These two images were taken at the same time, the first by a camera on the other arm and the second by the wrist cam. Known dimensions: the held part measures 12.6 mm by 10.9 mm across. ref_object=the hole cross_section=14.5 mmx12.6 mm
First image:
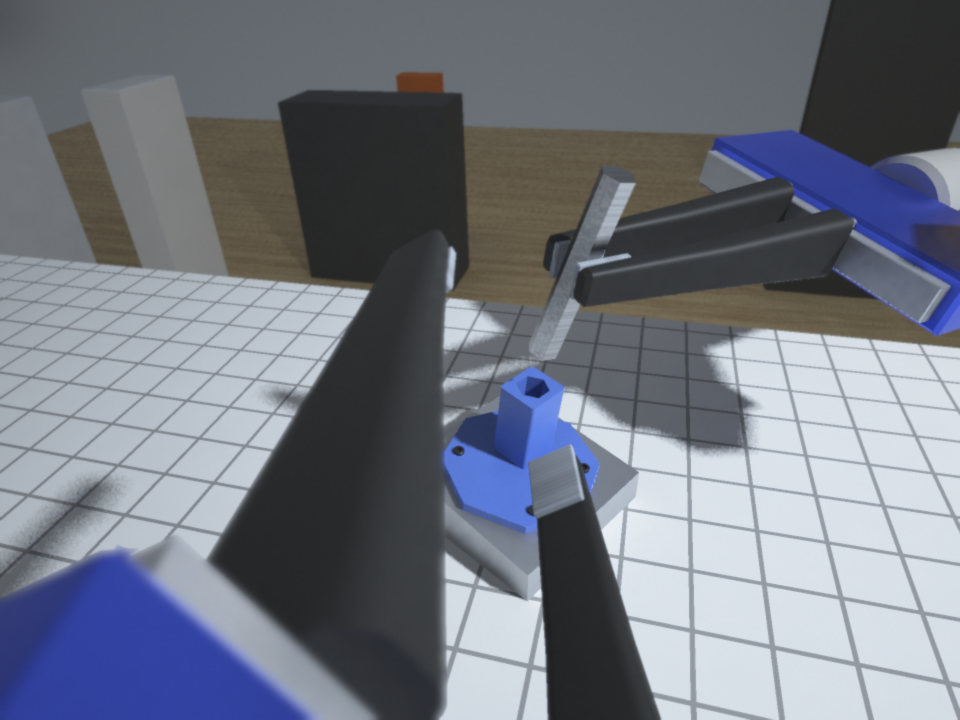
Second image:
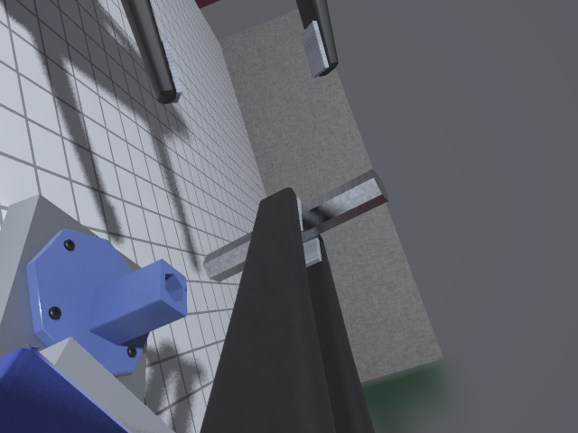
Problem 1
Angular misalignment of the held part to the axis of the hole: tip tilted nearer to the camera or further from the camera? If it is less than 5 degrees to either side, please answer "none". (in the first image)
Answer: none
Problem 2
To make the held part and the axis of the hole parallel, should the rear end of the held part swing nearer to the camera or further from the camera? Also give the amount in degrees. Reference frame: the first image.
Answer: further, 1.1 degrees
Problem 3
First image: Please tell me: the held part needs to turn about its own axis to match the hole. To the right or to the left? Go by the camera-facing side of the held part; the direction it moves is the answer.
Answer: right
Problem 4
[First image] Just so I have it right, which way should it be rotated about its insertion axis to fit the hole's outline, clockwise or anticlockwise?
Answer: Anticlockwise
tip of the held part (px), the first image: (542, 350)
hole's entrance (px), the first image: (533, 387)
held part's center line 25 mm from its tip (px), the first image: (563, 301)
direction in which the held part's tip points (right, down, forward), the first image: [-0.25, 0.72, 0.65]
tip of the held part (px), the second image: (212, 268)
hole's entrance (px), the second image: (174, 287)
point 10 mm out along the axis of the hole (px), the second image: (193, 278)
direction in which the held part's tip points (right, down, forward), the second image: [-0.82, 0.42, 0.39]
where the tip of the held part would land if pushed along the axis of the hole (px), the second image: (172, 286)
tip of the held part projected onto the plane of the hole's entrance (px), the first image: (536, 388)
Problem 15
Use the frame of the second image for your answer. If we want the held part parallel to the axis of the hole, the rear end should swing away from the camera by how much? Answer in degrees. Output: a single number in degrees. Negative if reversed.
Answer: 10.6
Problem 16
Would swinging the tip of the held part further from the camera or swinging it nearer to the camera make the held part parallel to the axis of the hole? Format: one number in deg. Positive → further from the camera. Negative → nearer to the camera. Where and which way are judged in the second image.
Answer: -10.6
